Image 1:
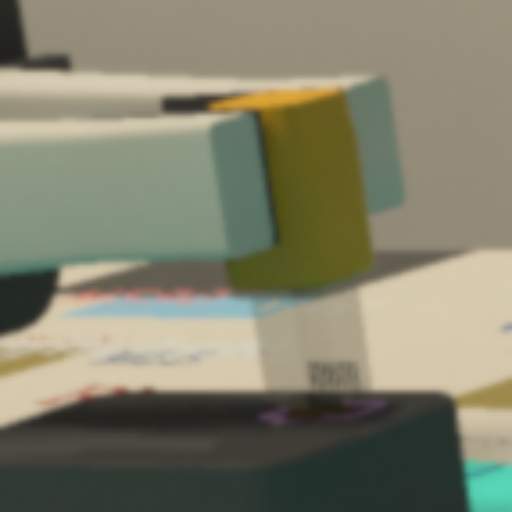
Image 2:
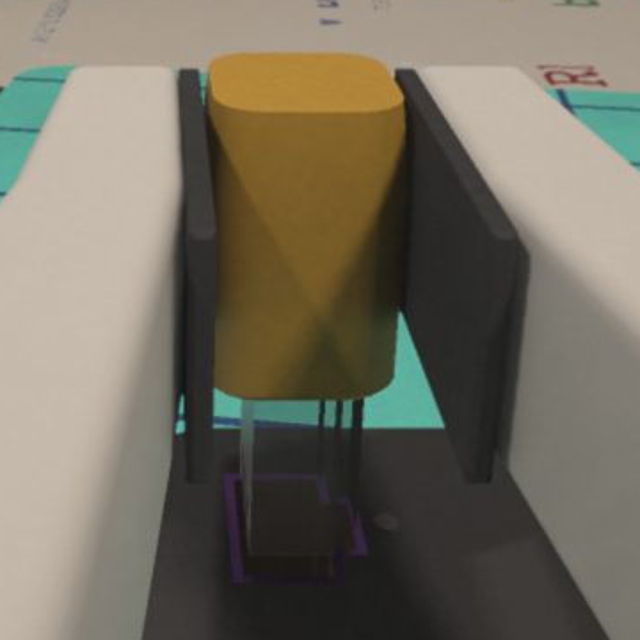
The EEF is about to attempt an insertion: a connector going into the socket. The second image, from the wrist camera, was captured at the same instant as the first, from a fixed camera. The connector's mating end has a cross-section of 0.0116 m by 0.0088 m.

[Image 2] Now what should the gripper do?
It's lined up and straight, so slide it straight in.
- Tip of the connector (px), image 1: [320, 399]
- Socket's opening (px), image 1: [323, 410]
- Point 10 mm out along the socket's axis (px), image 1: [311, 331]
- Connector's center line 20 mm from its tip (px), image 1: [296, 238]
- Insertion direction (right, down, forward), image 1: [0.12, 0.97, 0.23]
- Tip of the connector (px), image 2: [284, 511]
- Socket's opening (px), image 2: [281, 525]
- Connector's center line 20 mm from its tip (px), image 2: [293, 293]
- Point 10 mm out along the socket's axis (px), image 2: [285, 421]
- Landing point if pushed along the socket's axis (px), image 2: [283, 526]
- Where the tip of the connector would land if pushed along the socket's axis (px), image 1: [322, 411]
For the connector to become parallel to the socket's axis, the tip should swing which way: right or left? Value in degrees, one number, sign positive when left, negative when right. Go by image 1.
0
